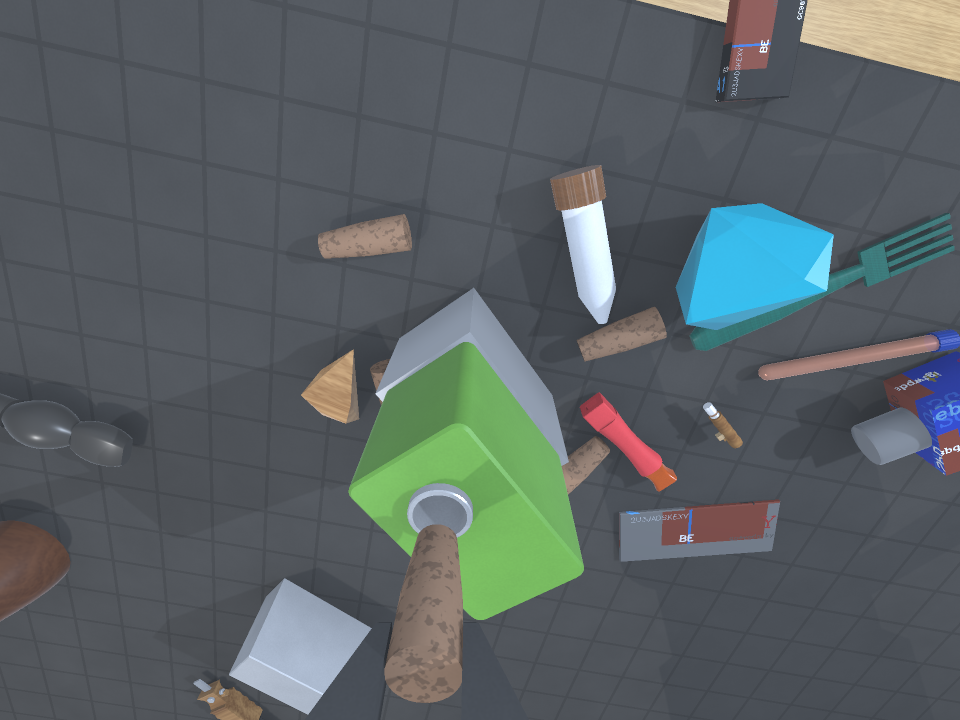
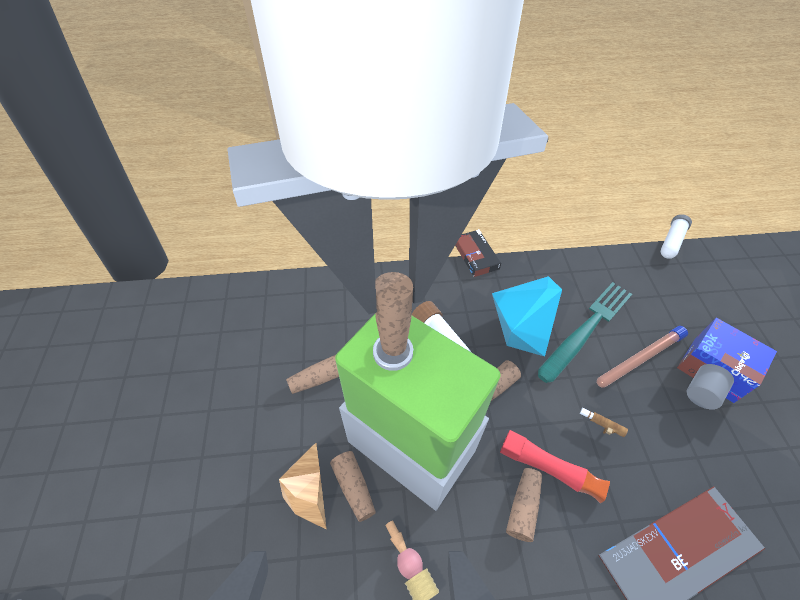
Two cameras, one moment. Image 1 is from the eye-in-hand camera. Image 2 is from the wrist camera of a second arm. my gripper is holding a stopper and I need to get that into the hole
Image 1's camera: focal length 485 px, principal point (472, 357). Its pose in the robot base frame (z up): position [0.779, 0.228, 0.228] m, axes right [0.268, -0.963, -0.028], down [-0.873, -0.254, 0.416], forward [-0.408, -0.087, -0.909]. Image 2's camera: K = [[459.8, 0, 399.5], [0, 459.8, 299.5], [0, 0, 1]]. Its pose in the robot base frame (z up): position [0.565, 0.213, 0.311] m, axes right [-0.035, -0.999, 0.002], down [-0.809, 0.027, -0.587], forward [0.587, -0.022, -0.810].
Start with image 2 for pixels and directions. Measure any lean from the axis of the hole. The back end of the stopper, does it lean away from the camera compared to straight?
Yes
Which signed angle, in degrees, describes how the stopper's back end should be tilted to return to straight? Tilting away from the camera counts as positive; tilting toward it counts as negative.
-6°
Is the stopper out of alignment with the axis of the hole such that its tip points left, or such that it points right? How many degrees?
0 deg
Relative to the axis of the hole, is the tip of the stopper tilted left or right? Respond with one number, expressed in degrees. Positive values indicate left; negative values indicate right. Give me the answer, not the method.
0
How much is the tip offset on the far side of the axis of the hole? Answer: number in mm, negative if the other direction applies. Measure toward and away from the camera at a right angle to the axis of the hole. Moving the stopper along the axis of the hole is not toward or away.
-2.2
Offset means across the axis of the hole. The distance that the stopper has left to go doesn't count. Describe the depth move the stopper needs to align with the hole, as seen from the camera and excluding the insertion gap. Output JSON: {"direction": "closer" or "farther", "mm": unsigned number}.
{"direction": "farther", "mm": 2.2}
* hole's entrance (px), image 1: (439, 517)
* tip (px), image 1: (437, 541)
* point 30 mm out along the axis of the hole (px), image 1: (428, 606)
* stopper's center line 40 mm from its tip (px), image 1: (423, 673)
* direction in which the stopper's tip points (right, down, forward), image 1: [0.00, -0.33, 0.94]
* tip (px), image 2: (394, 345)
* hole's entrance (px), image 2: (393, 349)
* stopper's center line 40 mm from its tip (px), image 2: (393, 287)
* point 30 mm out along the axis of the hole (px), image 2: (392, 314)
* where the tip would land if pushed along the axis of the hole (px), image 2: (394, 353)
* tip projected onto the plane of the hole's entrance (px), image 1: (439, 522)
